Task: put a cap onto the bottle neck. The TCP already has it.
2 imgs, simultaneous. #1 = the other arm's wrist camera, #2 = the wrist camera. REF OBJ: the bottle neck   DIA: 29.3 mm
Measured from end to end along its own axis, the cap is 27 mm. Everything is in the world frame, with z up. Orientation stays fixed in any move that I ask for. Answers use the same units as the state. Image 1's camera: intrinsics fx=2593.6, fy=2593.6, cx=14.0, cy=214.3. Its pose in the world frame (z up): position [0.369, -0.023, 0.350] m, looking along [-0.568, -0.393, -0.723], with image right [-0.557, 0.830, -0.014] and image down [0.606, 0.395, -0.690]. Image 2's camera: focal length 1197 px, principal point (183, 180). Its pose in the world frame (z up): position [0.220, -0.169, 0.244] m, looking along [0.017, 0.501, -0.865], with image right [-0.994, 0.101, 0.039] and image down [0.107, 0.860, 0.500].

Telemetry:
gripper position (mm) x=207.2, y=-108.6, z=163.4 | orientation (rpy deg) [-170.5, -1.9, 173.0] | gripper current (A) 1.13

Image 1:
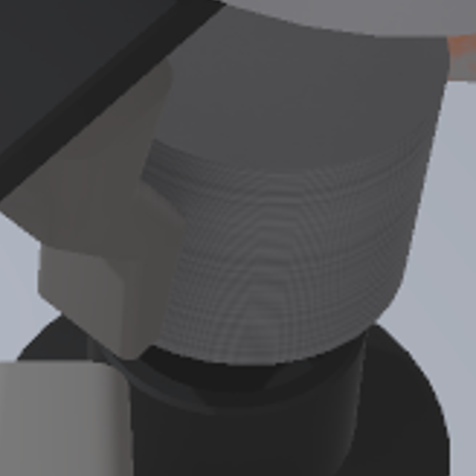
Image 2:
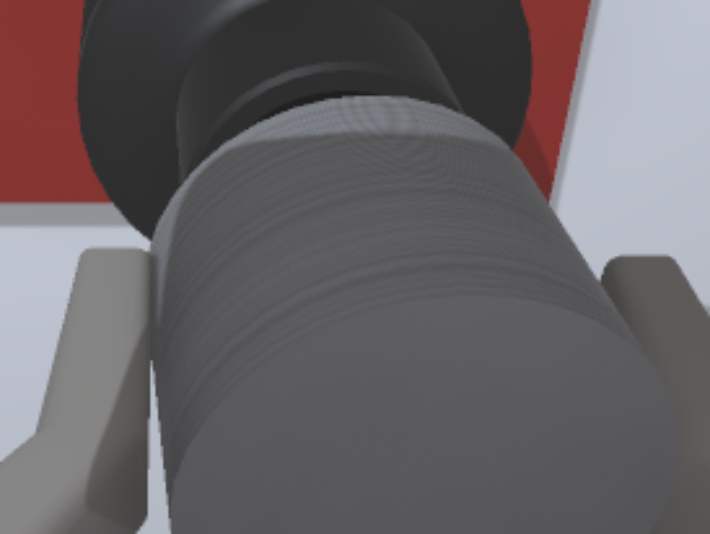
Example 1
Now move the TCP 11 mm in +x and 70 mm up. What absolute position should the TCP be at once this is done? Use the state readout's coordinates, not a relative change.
x=218.2, y=-108.6, z=233.4
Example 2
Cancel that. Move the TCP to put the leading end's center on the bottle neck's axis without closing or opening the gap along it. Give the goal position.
x=206.5, y=-108.9, z=163.4
